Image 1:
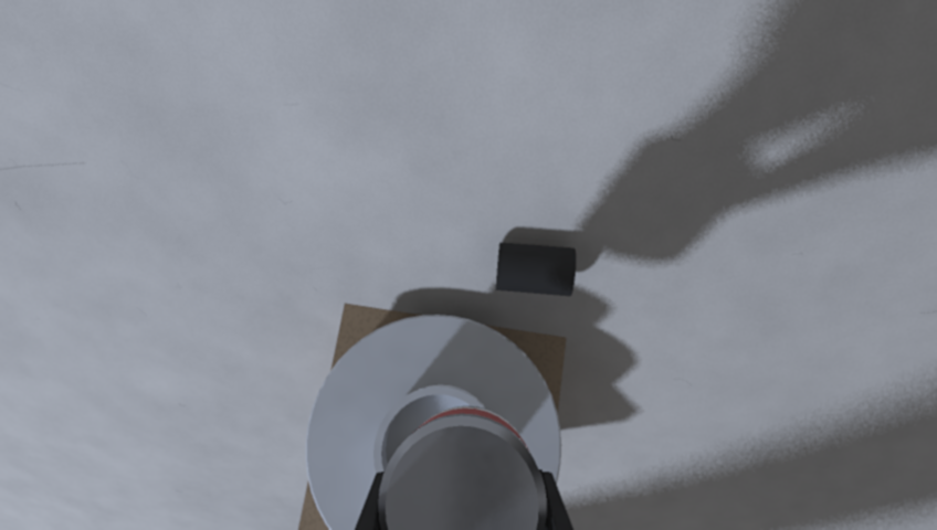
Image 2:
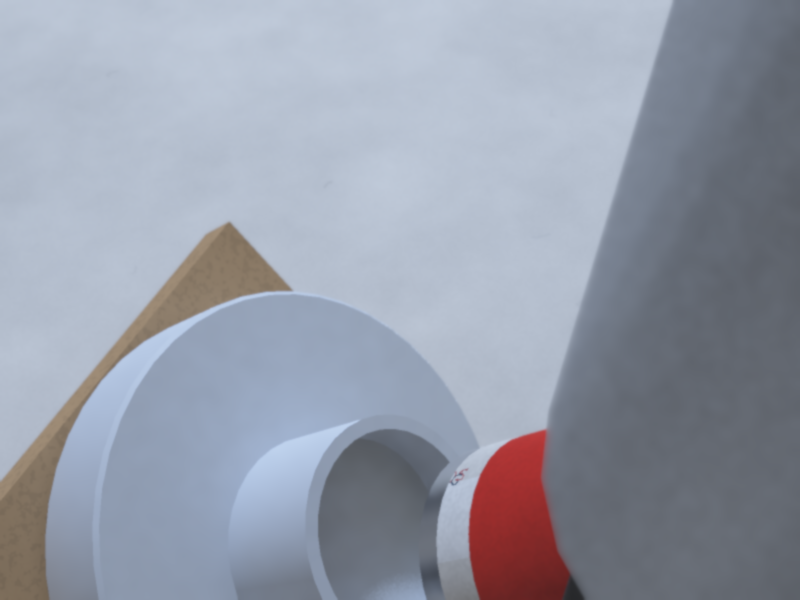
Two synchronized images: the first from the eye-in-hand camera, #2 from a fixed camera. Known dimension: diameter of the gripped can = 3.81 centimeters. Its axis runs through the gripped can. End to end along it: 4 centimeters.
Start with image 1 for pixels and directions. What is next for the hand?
Swing the gripped can's tail end 2° right, pivoting on its leading end. Move the gripped can 10 mm left and 1 mm up in the image. Then slide it straight in.
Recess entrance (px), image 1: [437, 452]
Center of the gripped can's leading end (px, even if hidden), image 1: [467, 471]
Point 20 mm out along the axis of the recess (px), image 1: [434, 461]
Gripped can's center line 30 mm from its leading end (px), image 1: [463, 495]
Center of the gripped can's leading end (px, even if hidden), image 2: [495, 565]
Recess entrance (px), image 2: [402, 534]
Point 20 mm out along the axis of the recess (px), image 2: [478, 520]
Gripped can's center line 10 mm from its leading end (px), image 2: [542, 557]
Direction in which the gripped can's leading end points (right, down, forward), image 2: [-0.67, 0.28, 0.69]
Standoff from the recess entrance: 29 mm
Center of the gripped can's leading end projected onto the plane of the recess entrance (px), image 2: [379, 581]
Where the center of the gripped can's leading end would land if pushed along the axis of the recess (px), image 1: [466, 455]

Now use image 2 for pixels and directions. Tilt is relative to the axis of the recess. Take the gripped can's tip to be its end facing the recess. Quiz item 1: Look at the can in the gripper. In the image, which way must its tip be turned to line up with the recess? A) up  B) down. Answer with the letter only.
A

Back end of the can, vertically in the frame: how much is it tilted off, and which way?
2°, up
